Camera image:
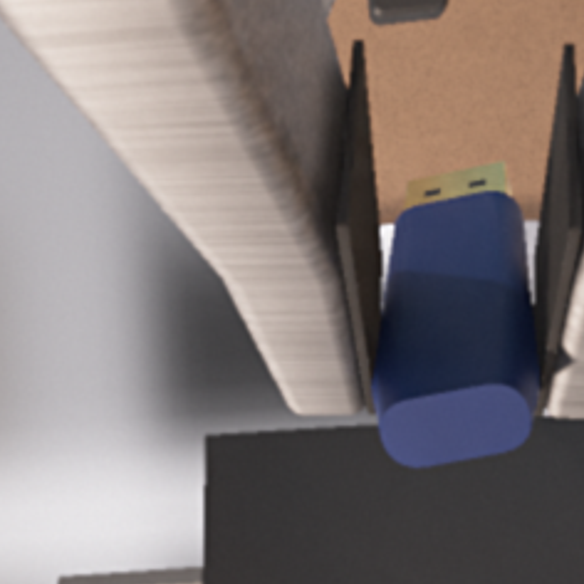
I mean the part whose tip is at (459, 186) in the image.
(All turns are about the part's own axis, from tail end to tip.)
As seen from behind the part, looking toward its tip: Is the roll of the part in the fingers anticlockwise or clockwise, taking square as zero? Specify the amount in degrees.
14° anticlockwise
